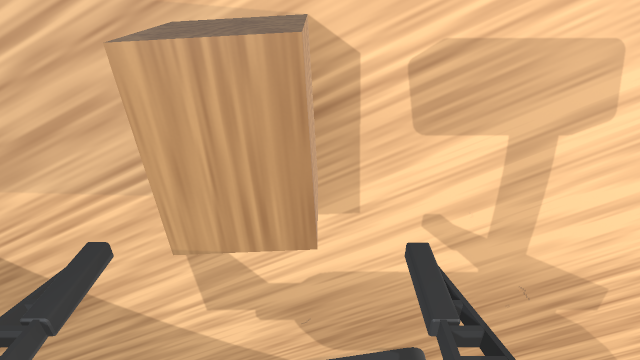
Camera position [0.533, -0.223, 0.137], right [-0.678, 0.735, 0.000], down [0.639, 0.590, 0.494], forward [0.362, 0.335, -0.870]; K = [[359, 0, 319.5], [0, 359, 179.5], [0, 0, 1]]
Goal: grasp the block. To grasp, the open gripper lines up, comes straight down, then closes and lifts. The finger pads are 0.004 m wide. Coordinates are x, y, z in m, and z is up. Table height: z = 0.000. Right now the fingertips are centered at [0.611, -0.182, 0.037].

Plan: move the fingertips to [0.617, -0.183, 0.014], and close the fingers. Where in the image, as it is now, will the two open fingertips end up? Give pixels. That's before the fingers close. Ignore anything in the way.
[129, 219] and [379, 219]

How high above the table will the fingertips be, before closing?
0.014 m

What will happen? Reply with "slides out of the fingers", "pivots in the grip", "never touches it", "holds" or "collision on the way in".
never touches it
